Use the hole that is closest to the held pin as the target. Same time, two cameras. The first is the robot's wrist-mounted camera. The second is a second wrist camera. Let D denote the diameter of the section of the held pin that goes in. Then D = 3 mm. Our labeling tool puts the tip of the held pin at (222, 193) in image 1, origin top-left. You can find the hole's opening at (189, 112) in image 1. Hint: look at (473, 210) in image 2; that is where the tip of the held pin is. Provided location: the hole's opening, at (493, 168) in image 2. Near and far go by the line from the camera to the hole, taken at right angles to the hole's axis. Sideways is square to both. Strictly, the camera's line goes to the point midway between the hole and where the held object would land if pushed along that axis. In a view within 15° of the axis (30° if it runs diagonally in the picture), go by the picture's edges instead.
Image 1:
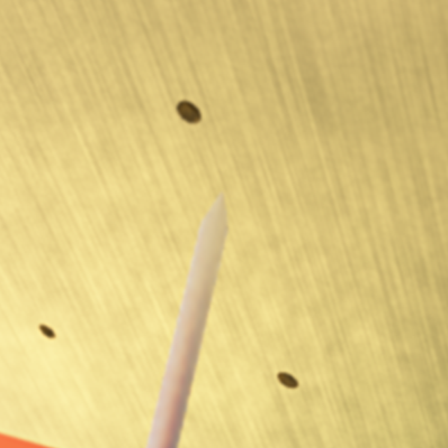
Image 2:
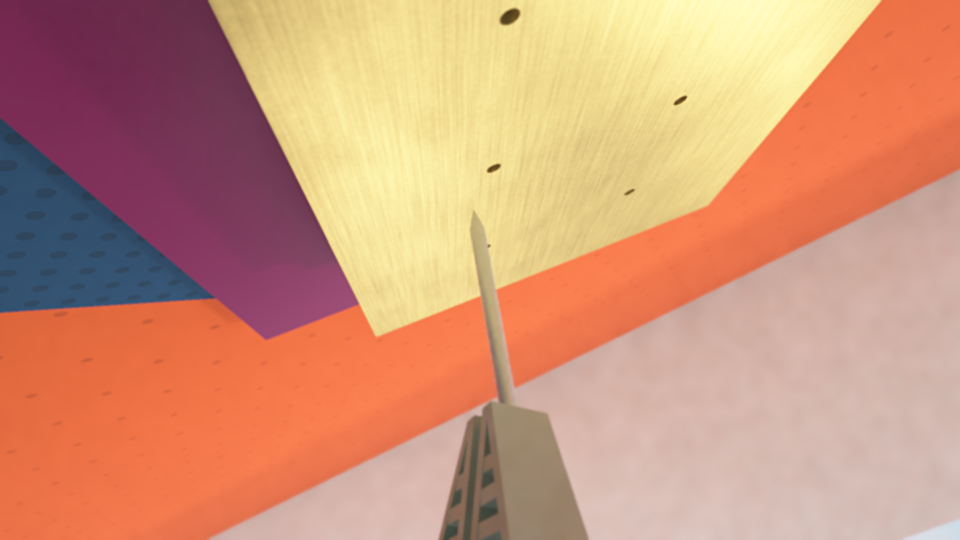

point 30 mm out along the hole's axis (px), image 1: (48, 279)
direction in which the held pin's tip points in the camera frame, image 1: [0.24, -0.82, 0.53]
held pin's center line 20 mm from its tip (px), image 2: (488, 296)
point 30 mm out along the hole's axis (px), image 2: (553, 291)
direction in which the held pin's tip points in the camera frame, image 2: [-0.14, -0.84, 0.52]
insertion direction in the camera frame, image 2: [-0.39, -0.87, 0.30]
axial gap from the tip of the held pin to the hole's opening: 0.009 m
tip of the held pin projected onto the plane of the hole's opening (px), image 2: (456, 172)
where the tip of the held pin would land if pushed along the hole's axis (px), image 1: (260, 143)

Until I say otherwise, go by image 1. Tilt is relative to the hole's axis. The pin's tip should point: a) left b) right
b

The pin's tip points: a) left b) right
a

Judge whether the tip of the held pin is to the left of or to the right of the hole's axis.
right

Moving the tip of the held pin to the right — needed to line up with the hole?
no

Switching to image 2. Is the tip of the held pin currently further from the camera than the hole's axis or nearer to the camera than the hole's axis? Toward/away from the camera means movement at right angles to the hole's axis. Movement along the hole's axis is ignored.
nearer

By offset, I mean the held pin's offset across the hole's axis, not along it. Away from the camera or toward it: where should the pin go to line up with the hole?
Away from it

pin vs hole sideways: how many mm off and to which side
8 mm, left
